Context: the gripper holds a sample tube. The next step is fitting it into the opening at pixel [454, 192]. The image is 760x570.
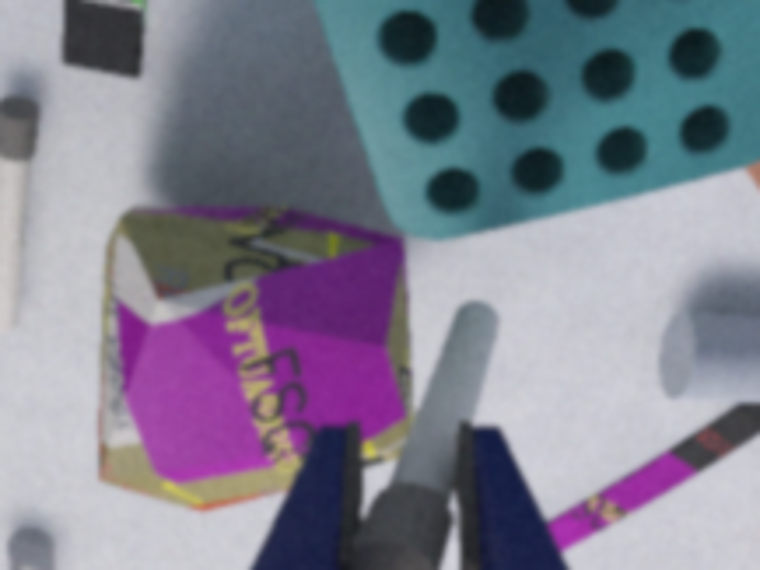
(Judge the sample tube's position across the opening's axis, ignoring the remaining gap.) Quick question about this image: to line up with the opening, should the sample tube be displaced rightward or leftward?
It should be displaced leftward.
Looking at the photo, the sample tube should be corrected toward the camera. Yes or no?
Yes
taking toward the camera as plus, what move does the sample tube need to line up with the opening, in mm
+27 mm
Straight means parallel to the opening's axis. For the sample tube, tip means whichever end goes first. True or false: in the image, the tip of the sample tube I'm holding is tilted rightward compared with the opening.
True
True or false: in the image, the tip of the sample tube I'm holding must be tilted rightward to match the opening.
False
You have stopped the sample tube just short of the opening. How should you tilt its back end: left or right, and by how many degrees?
Right, 10.1°
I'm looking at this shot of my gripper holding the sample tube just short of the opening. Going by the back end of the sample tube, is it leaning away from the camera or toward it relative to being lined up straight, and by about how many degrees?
Toward the camera, 17.6°
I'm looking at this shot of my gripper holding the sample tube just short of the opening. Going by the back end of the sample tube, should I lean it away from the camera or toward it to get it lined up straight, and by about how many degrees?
Away from the camera, 17.6°
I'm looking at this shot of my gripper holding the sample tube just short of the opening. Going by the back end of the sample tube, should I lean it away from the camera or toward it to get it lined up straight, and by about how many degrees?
Away from the camera, 17.6°
